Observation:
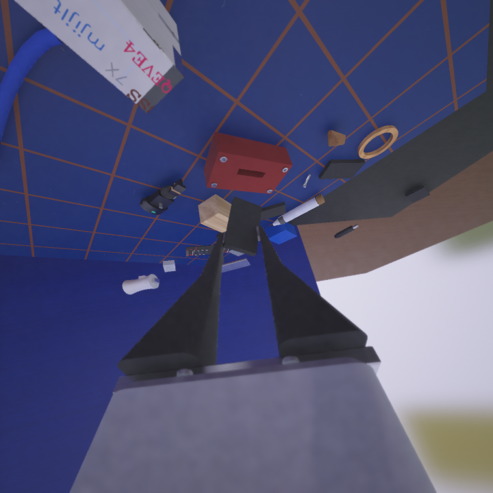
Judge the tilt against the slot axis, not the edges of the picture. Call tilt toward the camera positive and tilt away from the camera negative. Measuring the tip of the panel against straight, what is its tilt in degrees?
-10.8°

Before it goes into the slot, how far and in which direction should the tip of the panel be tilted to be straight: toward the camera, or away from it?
10.8° toward the camera

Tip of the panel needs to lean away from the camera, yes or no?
No

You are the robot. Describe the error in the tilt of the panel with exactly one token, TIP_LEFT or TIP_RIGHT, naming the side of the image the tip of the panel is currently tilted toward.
TIP_RIGHT

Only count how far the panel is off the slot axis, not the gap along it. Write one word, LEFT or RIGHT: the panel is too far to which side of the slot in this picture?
LEFT

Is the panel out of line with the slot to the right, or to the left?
left

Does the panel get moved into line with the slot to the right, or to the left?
right

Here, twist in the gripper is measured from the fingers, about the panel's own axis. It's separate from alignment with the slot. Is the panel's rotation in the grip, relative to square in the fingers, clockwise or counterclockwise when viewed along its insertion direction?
Clockwise

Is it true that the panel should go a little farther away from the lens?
Yes

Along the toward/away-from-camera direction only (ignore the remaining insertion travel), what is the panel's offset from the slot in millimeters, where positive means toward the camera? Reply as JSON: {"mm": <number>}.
{"mm": 4}
